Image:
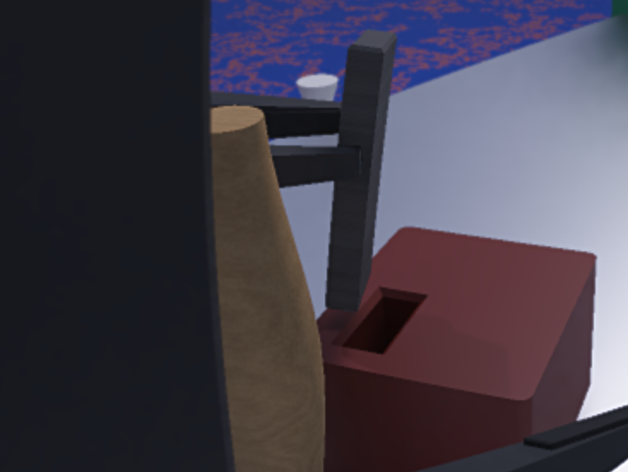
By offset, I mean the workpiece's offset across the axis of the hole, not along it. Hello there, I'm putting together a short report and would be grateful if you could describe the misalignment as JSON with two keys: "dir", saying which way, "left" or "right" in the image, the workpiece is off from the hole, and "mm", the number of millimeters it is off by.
{"dir": "left", "mm": 8.6}
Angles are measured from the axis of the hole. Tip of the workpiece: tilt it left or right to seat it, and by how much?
Right by 9°
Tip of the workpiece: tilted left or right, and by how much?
Left by 9°
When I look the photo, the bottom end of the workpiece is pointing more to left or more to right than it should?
left
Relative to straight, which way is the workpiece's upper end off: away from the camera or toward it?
Its upper end is off away from the camera.
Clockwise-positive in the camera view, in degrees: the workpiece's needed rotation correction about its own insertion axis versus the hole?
17°
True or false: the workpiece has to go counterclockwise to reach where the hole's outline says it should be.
False.
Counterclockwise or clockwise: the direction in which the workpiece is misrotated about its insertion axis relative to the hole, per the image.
counterclockwise
